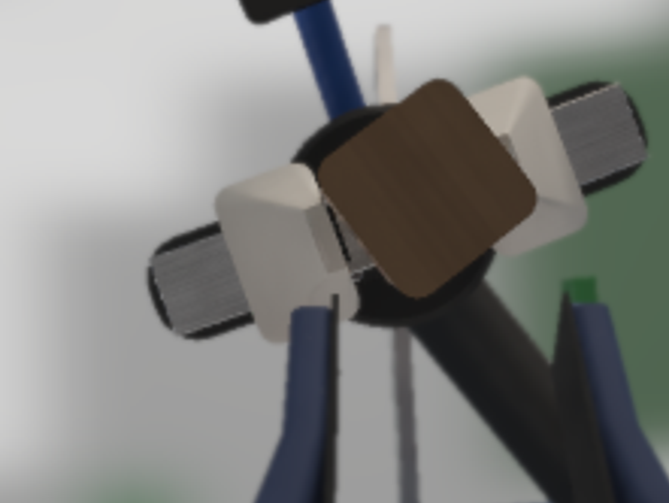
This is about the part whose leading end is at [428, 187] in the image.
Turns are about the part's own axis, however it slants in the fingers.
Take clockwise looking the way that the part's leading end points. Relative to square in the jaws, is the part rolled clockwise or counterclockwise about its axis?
clockwise
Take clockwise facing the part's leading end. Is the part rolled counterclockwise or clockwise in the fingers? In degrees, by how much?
17° counterclockwise
